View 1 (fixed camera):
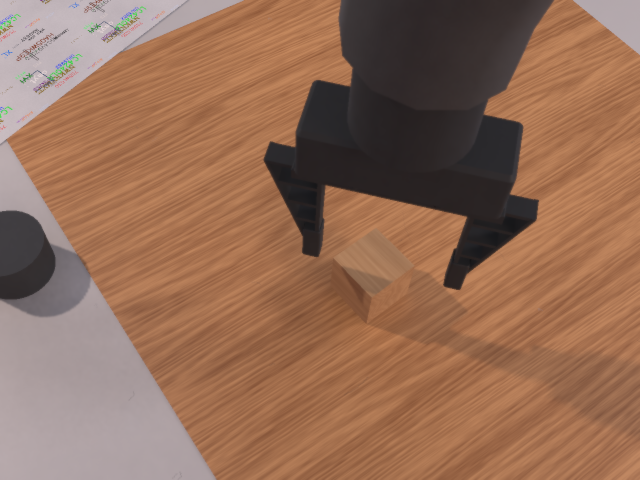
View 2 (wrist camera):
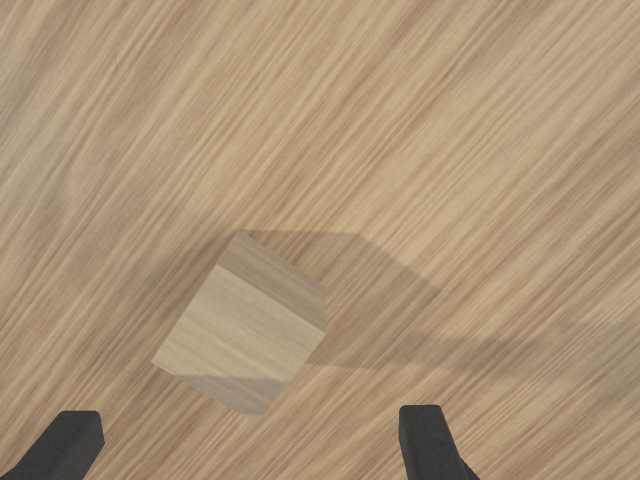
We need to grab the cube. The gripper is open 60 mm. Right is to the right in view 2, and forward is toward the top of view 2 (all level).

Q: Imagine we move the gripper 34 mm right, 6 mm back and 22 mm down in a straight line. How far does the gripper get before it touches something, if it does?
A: About 28 mm
